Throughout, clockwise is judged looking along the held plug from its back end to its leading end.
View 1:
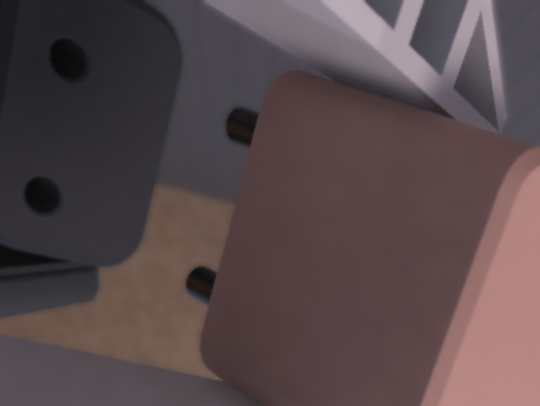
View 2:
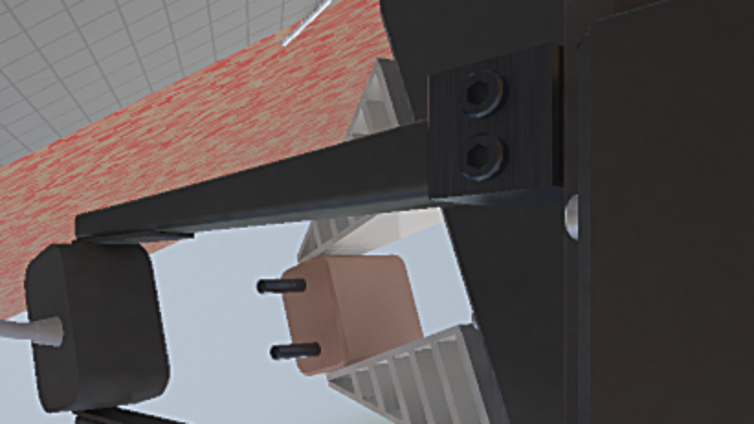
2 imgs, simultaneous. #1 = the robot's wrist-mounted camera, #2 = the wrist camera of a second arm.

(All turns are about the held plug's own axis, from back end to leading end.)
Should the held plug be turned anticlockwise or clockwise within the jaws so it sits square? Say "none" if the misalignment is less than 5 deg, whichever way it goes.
none
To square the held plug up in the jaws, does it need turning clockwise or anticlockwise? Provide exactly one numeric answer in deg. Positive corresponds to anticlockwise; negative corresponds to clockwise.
-2
